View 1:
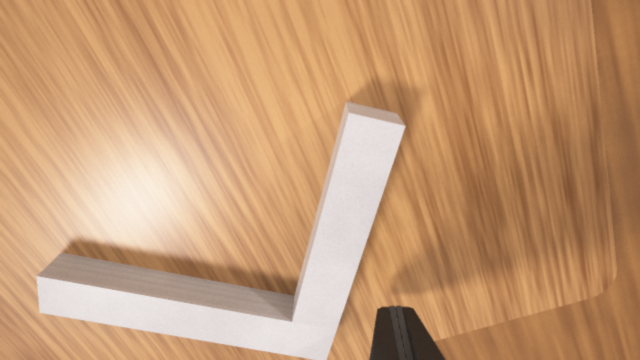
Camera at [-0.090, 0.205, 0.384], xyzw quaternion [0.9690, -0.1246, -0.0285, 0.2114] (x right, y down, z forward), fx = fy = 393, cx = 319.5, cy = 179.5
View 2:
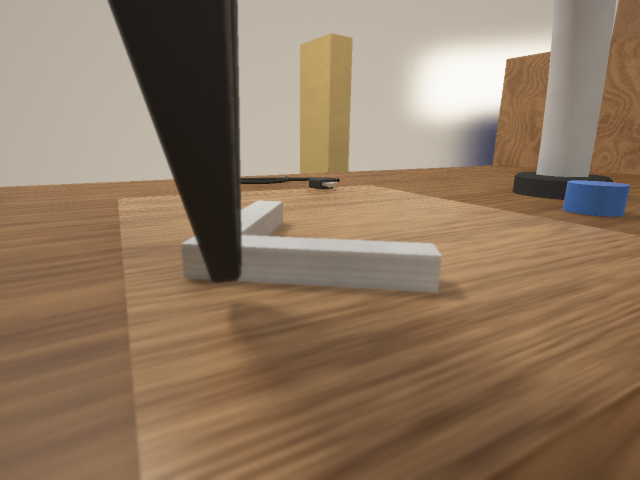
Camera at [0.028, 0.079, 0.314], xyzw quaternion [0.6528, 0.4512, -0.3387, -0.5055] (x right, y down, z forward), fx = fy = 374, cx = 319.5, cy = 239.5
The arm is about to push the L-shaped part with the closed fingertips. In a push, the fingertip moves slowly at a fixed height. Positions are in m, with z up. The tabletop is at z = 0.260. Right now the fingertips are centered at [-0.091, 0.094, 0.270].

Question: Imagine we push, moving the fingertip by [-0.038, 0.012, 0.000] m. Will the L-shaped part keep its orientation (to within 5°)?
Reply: No.
